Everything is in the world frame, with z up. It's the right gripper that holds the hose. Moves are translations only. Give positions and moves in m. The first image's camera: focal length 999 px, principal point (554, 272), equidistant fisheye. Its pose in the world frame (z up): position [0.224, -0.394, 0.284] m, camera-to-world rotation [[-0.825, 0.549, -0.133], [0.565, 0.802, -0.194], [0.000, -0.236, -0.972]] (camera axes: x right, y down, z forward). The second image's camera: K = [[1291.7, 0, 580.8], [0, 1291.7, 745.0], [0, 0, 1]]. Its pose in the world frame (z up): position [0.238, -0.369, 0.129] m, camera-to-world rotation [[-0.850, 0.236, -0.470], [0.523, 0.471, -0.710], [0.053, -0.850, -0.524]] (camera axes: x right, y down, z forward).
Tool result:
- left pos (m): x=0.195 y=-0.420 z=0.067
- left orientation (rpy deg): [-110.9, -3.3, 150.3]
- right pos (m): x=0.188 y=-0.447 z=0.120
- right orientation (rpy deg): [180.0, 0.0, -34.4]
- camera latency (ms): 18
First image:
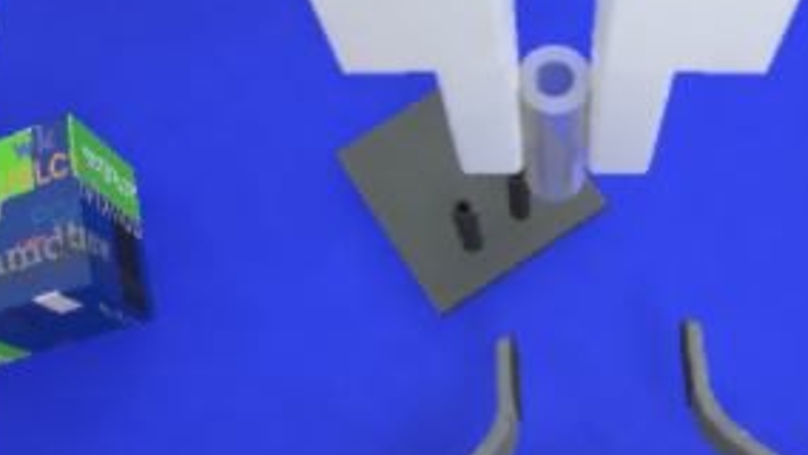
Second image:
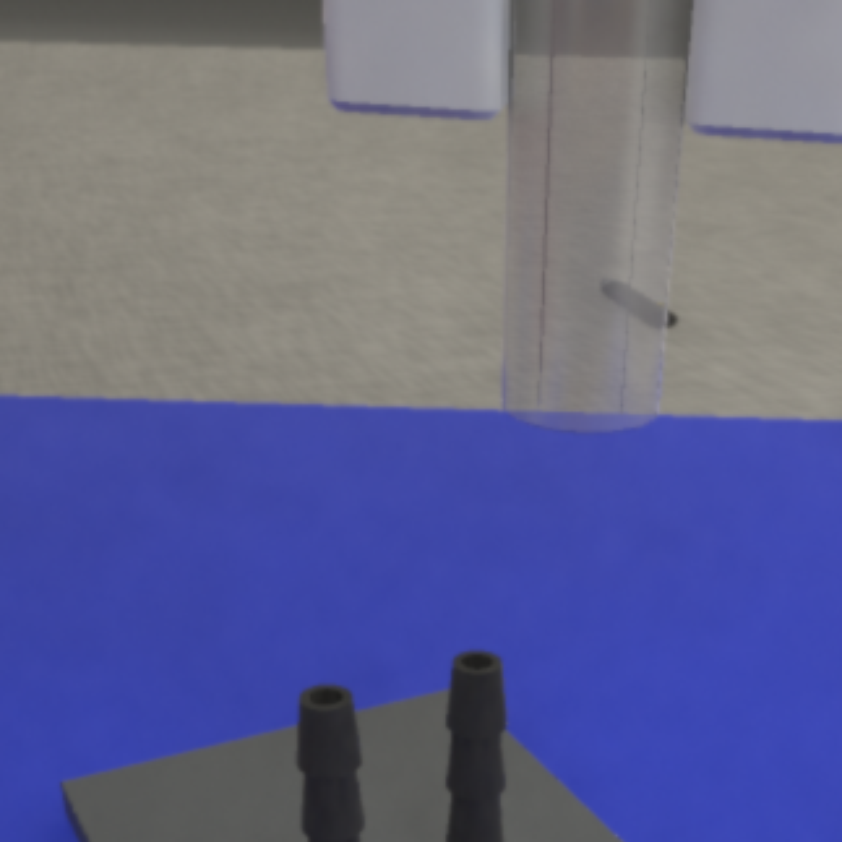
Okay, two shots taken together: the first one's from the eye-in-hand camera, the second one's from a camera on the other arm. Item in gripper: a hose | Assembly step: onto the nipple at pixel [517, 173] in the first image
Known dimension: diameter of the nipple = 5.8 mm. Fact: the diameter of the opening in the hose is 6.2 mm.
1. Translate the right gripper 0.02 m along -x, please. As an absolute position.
x=0.168 y=-0.447 z=0.120

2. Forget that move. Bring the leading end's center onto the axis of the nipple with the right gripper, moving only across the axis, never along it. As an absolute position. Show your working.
Now at x=0.188 y=-0.447 z=0.120
Move by x=0.002 y=-0.013 z=0.000
x: 0.188 + 0.002 = 0.190
y: -0.447 - 0.013 = -0.460
z: 0.120 + 0.000 = 0.120
=> x=0.190 y=-0.460 z=0.120
